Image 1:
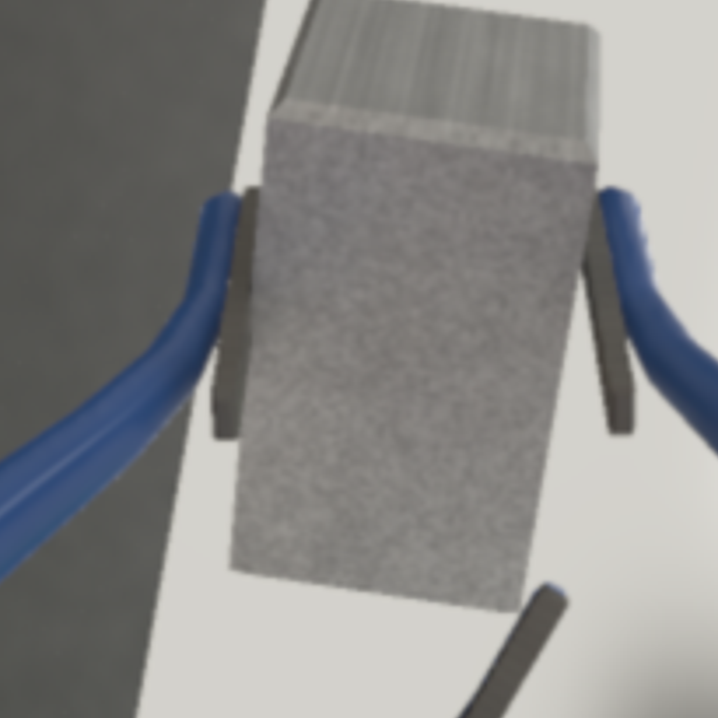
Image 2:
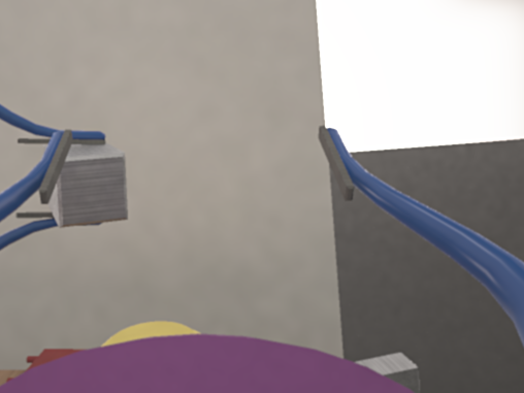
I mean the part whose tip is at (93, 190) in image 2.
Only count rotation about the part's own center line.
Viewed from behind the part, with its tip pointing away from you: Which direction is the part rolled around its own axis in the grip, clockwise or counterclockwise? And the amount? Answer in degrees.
clockwise, 5°
